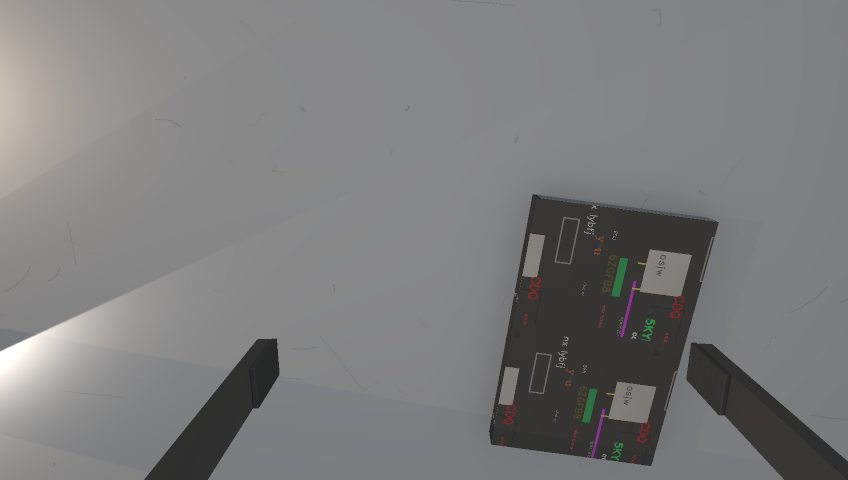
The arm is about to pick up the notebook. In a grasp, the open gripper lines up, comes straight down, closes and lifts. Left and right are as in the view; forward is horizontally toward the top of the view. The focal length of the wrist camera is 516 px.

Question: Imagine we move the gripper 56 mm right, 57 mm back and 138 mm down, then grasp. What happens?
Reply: A finger hits the notebook on the way in.

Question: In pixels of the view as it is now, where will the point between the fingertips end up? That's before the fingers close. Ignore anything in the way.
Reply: (564, 337)

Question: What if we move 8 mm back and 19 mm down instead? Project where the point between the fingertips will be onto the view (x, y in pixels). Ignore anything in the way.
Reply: (475, 352)

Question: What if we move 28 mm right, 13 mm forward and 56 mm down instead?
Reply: (550, 252)
